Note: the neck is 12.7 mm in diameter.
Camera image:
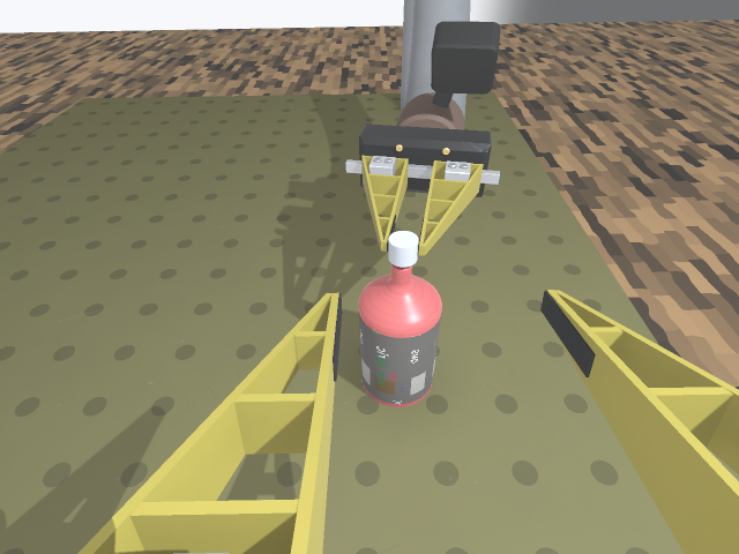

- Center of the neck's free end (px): (401, 263)
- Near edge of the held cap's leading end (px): (402, 267)
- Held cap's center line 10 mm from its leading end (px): (403, 244)
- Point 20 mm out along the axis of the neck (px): (402, 236)
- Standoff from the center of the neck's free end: 4.0 mm
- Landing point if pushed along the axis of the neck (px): (402, 263)
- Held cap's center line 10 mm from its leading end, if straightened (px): (403, 244)

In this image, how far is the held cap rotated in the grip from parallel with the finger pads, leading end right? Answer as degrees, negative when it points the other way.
0
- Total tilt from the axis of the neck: 0°
